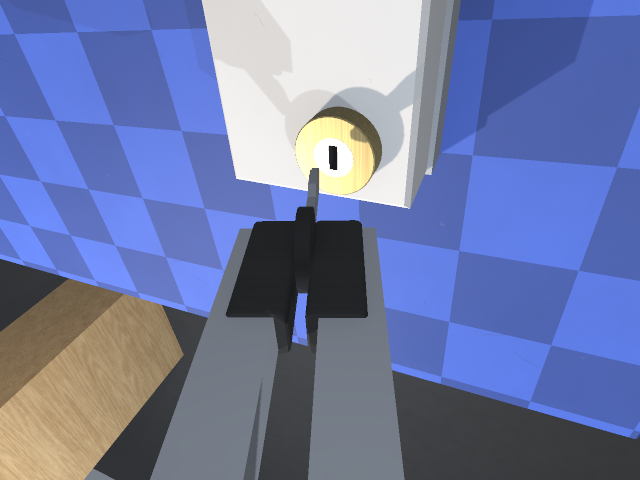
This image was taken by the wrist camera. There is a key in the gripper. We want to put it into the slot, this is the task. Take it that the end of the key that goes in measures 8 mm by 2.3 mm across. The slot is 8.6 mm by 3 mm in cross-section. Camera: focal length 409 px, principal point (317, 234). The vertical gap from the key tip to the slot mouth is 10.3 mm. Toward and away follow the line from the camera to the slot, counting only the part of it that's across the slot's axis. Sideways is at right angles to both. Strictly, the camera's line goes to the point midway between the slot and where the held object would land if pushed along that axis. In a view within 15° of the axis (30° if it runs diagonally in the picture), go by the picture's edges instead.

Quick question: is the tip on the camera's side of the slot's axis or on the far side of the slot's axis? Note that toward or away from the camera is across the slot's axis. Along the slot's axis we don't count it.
Far side
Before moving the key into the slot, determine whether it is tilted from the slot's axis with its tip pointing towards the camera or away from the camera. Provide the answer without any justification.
Away
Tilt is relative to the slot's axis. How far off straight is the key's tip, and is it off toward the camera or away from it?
13°, away from the camera
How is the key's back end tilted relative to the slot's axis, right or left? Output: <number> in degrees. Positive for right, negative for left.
15
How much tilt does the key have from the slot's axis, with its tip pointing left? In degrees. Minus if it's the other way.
15
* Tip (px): (315, 171)
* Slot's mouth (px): (333, 158)
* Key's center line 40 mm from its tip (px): (306, 250)
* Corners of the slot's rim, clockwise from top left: (328, 145), (337, 146), (337, 170), (329, 169)
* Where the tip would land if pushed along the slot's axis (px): (327, 157)
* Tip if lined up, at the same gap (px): (321, 172)
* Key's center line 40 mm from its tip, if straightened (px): (250, 247)
